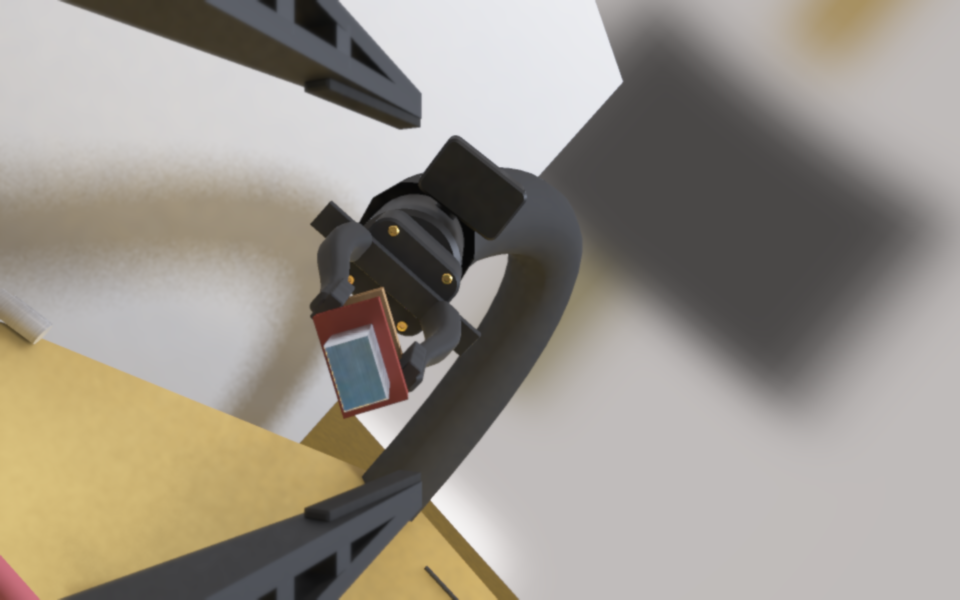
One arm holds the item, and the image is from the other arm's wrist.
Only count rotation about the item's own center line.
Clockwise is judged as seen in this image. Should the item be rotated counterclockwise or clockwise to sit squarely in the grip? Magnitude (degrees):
31.9 deg counterclockwise
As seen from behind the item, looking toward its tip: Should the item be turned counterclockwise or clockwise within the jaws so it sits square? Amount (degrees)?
31.9 deg clockwise
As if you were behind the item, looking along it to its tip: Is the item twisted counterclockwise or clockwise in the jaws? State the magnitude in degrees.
31.9 deg counterclockwise
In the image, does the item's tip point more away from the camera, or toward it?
toward
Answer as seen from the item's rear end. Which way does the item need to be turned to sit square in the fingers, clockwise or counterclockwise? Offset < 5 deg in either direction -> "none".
clockwise
